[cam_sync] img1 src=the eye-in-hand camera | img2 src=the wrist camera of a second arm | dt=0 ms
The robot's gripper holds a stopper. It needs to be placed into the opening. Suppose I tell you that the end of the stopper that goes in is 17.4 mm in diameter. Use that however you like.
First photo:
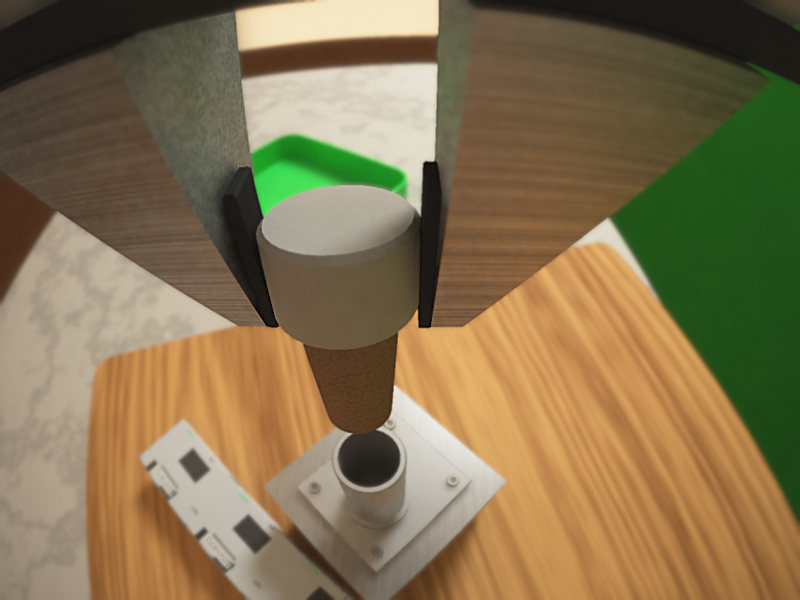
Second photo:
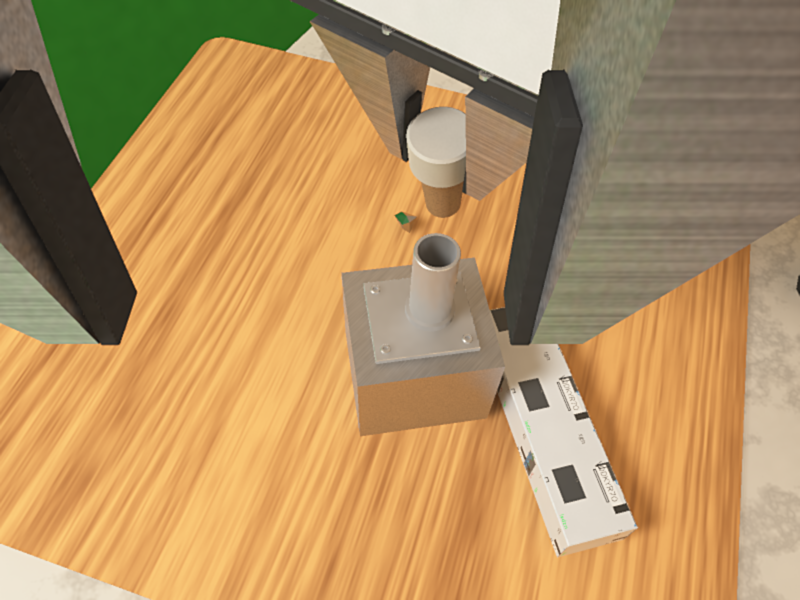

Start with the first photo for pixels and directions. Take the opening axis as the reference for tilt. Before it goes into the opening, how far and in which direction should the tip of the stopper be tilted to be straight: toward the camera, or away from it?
11° away from the camera
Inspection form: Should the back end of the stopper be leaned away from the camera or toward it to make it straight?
The back end should be leaned 11° toward the camera.
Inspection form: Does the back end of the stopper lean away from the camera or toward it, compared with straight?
The back end leans 11° away from the camera.
